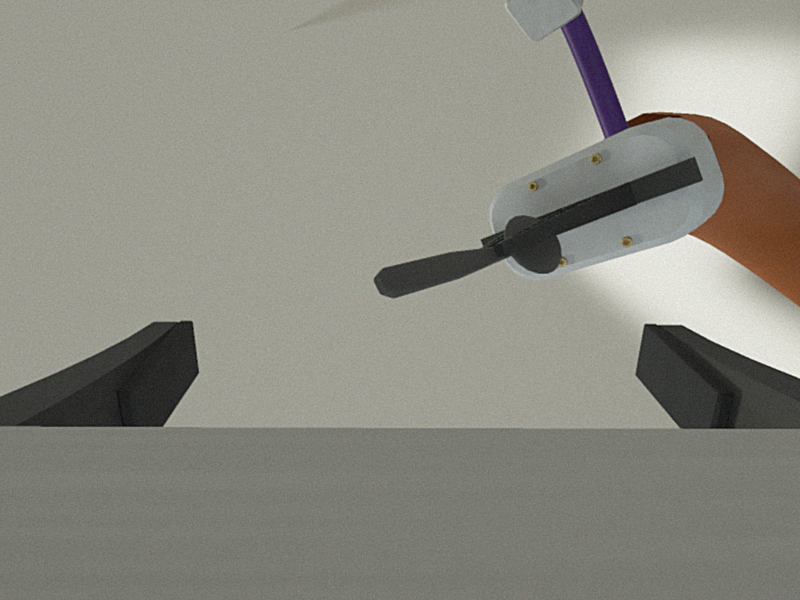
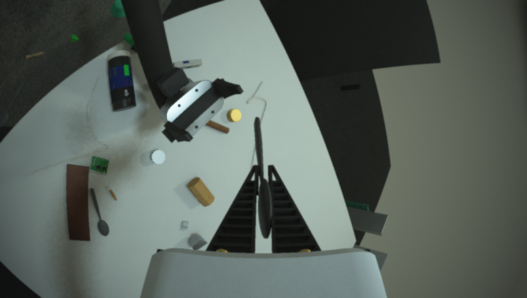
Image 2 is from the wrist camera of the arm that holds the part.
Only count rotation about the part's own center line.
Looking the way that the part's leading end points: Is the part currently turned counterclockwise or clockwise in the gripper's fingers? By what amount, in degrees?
clockwise, 12°
